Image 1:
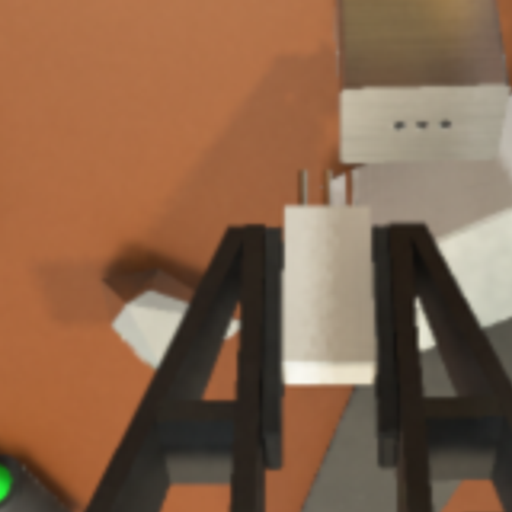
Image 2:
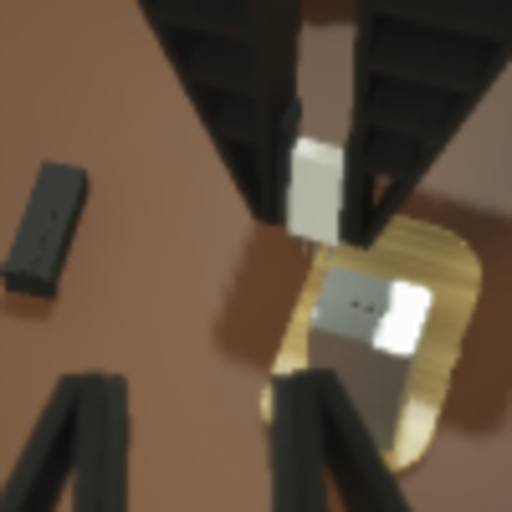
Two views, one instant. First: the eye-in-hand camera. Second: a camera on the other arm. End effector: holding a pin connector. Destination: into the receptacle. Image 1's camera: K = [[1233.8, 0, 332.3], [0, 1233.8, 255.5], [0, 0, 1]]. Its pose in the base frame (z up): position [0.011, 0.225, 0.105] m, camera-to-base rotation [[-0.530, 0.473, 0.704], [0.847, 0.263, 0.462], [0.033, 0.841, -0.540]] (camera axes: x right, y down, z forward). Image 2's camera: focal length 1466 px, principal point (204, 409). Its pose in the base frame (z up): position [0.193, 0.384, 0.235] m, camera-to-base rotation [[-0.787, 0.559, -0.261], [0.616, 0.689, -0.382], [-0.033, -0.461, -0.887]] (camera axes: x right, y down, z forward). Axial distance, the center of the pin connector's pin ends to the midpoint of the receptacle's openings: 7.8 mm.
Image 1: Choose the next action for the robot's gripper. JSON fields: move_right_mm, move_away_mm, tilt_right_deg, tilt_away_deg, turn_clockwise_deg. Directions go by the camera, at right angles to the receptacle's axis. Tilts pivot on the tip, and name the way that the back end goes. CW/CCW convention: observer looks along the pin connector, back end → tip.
{"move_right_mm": 10.7, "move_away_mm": 3.1, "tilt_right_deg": 1, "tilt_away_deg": 6, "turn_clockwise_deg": -2}

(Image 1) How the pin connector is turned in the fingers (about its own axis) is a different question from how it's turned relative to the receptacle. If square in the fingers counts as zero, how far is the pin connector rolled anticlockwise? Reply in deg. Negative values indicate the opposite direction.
-2
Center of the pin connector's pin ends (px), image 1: (326, 172)
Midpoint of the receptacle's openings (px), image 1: (422, 125)
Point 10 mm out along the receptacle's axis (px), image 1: (429, 199)
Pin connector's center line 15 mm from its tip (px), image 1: (327, 285)
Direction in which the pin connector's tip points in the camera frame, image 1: [-0.01, -0.78, 0.62]
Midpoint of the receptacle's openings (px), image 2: (369, 308)
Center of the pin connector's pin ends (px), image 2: (314, 255)
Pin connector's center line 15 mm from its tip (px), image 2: (319, 196)
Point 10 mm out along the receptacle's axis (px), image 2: (373, 277)
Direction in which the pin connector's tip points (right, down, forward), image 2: [0.02, 0.55, 0.84]
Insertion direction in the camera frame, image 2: [0.03, 0.46, 0.89]
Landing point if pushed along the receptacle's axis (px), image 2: (313, 280)
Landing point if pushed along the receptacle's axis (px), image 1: (324, 115)
